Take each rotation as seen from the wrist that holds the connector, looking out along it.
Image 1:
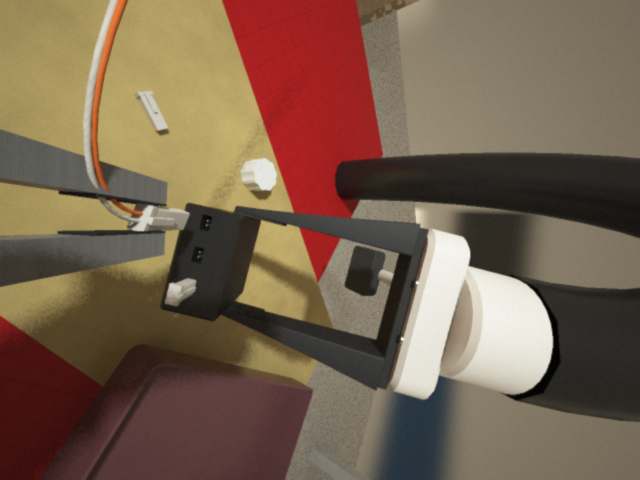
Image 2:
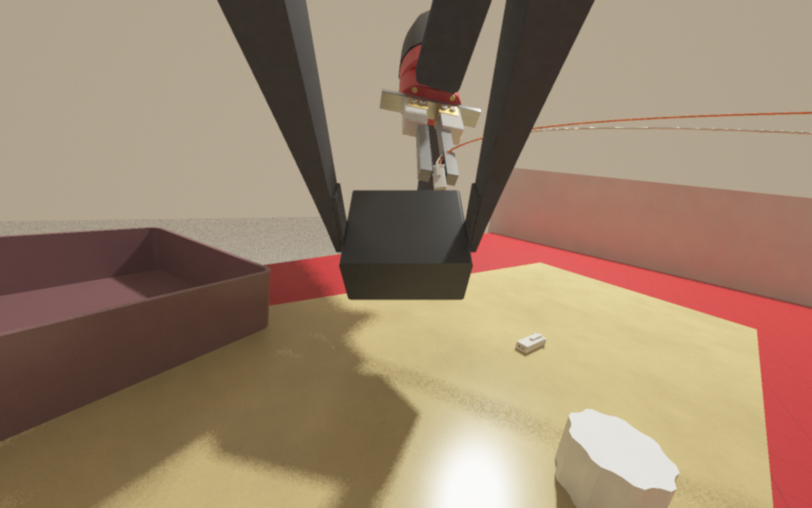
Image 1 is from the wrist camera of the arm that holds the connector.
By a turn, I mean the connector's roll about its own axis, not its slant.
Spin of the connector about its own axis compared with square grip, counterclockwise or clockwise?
Clockwise
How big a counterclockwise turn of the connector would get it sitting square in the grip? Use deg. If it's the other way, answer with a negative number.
+19
